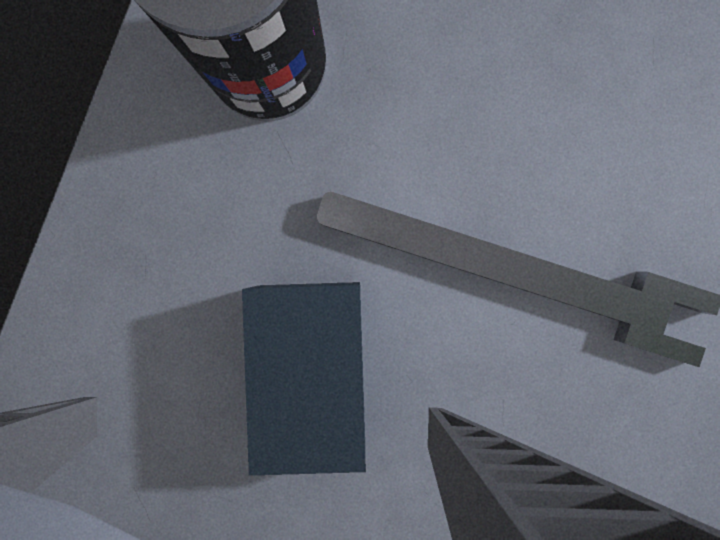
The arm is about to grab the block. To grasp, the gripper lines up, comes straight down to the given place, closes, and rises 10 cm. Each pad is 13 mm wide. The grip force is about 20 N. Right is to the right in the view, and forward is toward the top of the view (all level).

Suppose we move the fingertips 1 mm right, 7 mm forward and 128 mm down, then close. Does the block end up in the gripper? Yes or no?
Yes
